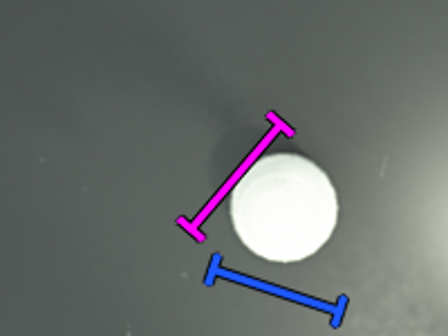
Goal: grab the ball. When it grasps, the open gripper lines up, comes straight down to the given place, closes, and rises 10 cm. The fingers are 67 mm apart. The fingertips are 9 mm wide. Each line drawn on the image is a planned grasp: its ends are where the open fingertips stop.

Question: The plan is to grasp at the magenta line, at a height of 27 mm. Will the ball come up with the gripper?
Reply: No
